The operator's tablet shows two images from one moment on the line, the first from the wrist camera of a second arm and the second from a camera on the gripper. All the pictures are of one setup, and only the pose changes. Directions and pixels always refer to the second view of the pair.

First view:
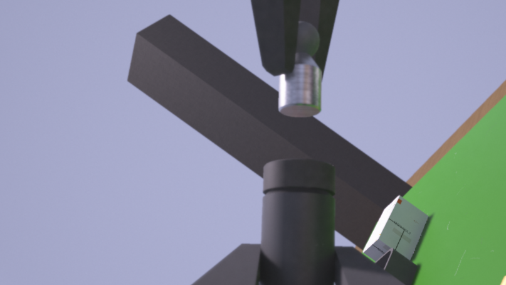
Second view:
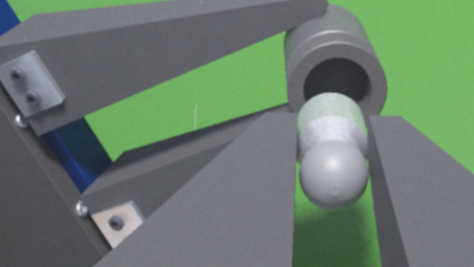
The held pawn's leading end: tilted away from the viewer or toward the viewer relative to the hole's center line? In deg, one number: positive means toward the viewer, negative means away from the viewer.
0

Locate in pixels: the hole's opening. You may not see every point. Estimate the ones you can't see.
(337, 90)

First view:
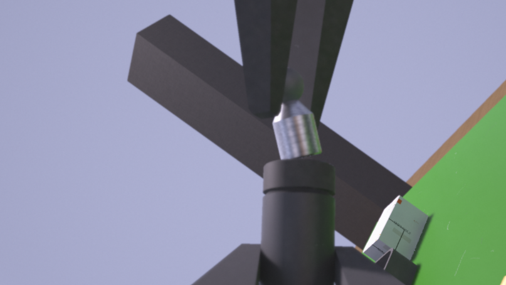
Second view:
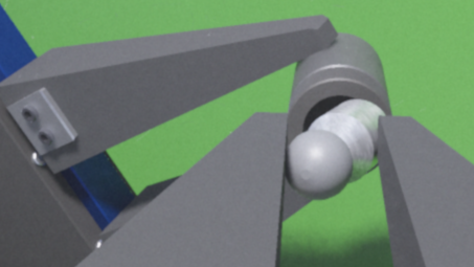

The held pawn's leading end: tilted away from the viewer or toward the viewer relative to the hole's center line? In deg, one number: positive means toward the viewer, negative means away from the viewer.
-7

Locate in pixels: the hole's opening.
(339, 130)

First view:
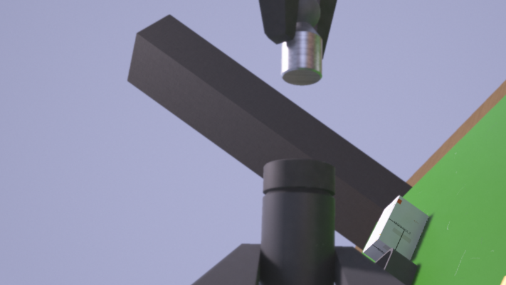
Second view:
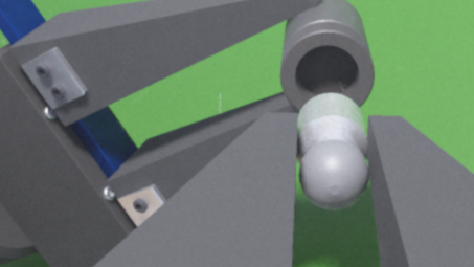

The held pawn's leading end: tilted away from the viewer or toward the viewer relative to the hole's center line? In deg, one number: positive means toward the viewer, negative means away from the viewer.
0

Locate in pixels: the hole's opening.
(327, 76)

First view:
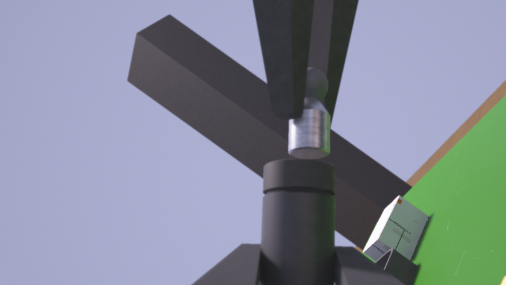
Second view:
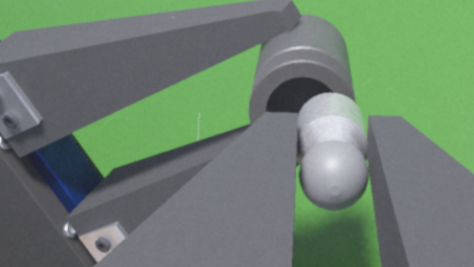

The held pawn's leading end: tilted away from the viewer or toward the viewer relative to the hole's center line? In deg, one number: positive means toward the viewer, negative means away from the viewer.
0

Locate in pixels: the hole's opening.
(302, 112)

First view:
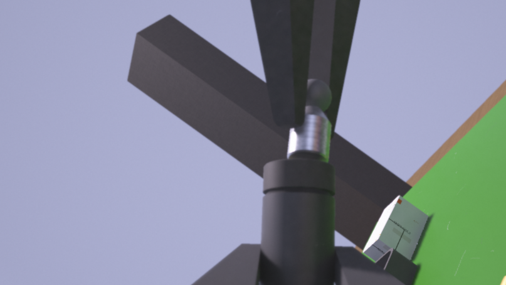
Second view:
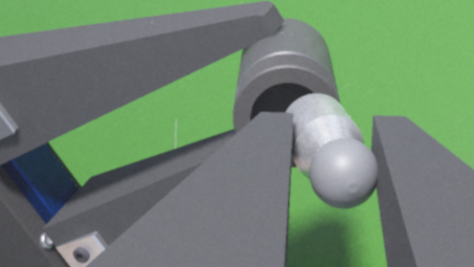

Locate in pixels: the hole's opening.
(287, 118)

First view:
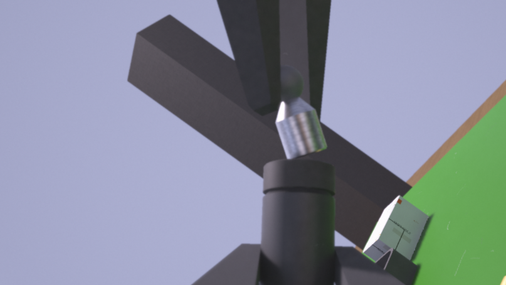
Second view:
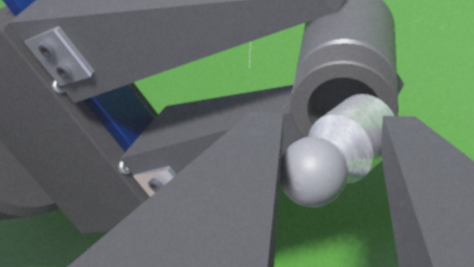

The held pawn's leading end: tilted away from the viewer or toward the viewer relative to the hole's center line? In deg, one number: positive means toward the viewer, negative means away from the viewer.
-10

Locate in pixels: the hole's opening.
(344, 109)
